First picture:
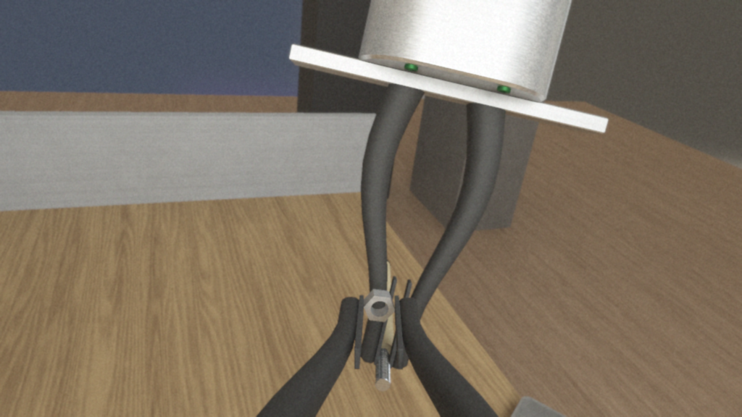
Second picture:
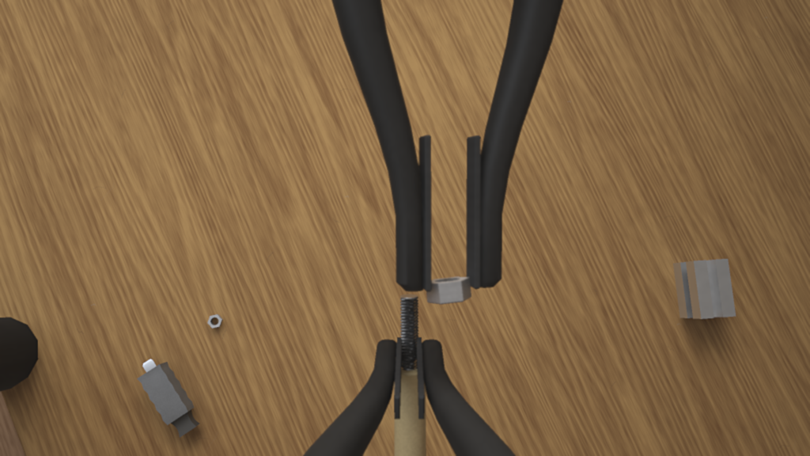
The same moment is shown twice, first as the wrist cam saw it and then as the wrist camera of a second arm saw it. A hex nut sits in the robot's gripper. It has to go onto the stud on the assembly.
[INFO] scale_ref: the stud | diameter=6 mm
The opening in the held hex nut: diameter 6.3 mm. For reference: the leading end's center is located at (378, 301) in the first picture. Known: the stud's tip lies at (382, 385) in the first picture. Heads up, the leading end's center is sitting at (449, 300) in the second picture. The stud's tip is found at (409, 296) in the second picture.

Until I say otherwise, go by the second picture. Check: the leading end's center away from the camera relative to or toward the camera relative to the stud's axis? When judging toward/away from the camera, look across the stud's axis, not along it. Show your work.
The second picture: leading end at (449, 300), stud at (409, 296)
The first picture: leading end at (378, 301), stud at (382, 385)
Let g be the gap along the axis, d the offset away from the second picture's camera, and s the offset to the right in the second picture
s ≈ 11.2 mm
In the second picture it looks -1.2 mm out along the axis: 0.98 g + 0.21 d - 0.01 s = -1.2
In the first picture it looks -28.1 mm out along the axis: 0.55 g + 0.81 d - 0.22 s = -28.1
Solving: g = 6.6 mm, d = -36.2 mm
=> toward

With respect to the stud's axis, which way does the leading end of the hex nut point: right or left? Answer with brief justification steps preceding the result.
Leading end at (449, 300)
10 mm back along its center line: (445, 260)
If it were straight, that would be at (449, 260)
The difference has a component of 4.3 px left
At about 4.05 px/mm, that's 4.3 / 4.05 = 1.1 mm
Its tail end leans asin(1.1 / 10) = 6° that way, so its leading end points right
=> right

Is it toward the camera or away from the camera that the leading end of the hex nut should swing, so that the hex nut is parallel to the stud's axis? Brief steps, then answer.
If it were straight, the hex nut would be seen about 77° from end-on
It's seen about 81° from end-on
Its tail end leans 81 - 77 = 4° away from the camera, so its leading end points toward the camera
=> away
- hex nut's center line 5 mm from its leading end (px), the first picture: (379, 308)
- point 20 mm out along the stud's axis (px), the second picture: (408, 232)
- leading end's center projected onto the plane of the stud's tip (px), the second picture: (449, 327)
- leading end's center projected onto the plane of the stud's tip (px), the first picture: (378, 293)

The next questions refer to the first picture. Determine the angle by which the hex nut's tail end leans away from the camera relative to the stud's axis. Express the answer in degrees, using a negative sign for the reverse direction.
5

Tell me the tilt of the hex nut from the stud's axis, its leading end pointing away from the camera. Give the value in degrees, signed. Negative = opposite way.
-5
